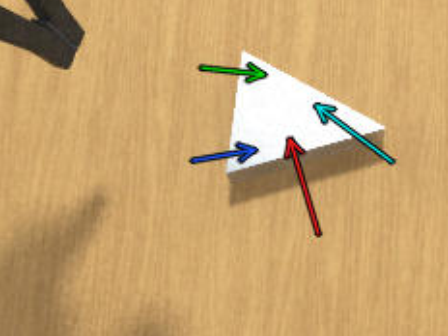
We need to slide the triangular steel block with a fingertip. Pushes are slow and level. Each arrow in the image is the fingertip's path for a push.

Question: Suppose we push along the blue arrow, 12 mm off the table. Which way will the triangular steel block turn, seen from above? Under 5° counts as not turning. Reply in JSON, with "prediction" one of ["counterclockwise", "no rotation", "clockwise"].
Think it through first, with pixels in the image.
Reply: The push goes from [192, 160] to [254, 150].
In the image, it goes mostly right.
The center of mass is at [285, 123].
The push's line passes below the center of mass.
Pushing right, below the center of mass, turns it counterclockwise.
Answer: {"prediction": "counterclockwise"}
